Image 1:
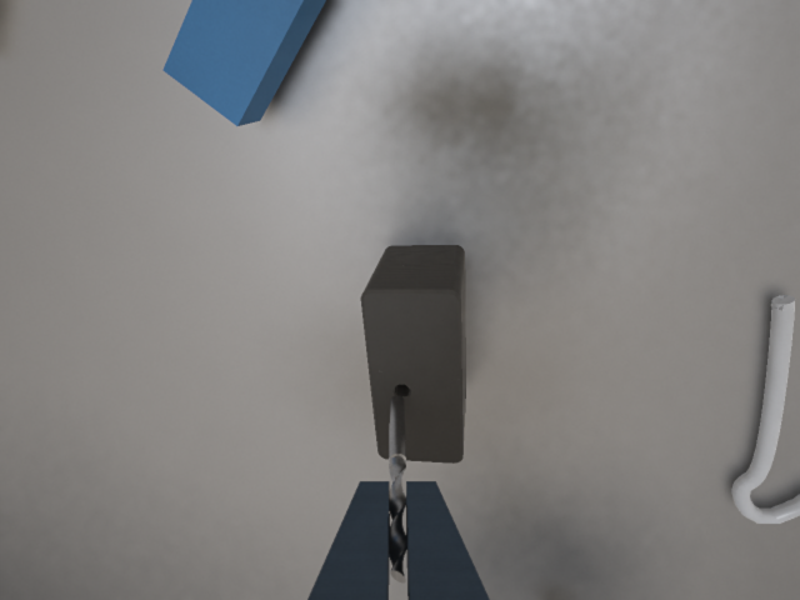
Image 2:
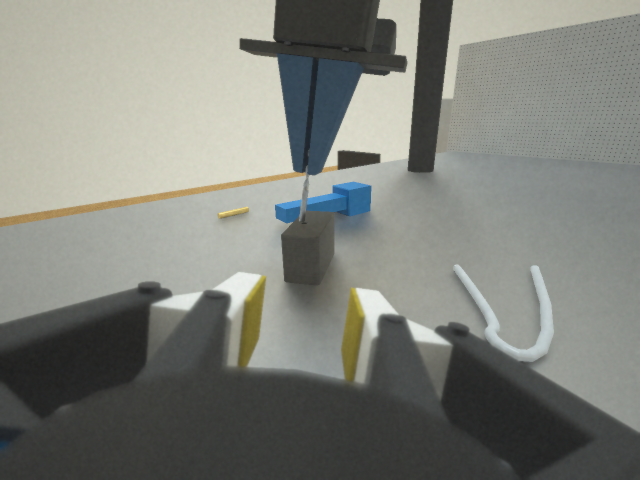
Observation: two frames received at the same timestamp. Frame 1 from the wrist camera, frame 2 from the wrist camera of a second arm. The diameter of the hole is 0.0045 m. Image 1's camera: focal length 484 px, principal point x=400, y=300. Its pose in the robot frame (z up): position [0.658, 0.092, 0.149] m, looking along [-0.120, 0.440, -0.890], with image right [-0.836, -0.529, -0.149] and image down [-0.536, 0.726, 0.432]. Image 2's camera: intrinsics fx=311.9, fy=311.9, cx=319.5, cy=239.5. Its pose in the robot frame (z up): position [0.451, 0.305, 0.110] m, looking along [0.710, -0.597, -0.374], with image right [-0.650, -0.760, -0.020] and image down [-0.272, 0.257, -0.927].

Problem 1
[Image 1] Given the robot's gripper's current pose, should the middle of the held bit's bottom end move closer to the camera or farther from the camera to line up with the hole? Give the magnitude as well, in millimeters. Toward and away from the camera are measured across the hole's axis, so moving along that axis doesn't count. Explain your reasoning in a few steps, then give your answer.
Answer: Image 1: leading end at x=397, y=400, hole at x=402, y=391
Image 2: leading end at x=301, y=221, hole at x=304, y=222
Let g be the gap along the axis, d the offset away from image 1's camera, and s the offset to the right in image 1
s ≈ -0.7 mm
In image 1 it looks 2.8 mm out along the axis: 0.61 g + 0.79 d = 2.8
In image 2 it looks 1.2 mm out along the axis: 0.95 g - 0.27 d - 0.17 s = 1.2
Solving: g = 1.8 mm, d = 2.2 mm
Final answer: 2.2 mm closer
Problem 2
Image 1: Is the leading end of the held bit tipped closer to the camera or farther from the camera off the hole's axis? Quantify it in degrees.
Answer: 3° farther
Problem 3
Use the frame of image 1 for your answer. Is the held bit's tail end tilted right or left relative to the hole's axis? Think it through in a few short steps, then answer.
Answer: Leading end at x=397, y=400
50 mm back along its center line: x=398, y=556
If it were straight, that would be at x=358, y=557
The difference has a component of 38.3 px right
At about 5.15 px/mm, that's 38.3 / 5.15 = 7.4 mm
Its tail end leans asin(7.4 / 50) = 9° that way, so its leading end points left
Final answer: Right
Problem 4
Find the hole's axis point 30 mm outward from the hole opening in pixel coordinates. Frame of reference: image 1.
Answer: x=383, y=468
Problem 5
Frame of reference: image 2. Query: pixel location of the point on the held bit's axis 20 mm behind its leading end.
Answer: x=305, y=195
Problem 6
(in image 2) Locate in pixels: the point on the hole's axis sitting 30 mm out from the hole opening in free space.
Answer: x=302, y=182
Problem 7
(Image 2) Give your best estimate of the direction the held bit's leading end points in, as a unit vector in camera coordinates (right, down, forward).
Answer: [-0.14, 0.91, 0.39]
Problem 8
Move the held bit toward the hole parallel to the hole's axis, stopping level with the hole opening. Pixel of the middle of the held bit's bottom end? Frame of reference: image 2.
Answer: x=301, y=223
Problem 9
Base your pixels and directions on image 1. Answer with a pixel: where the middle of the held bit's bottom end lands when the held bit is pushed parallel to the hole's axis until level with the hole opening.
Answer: x=398, y=396
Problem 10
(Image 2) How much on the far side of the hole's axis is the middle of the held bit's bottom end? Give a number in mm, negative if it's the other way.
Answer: -1.5
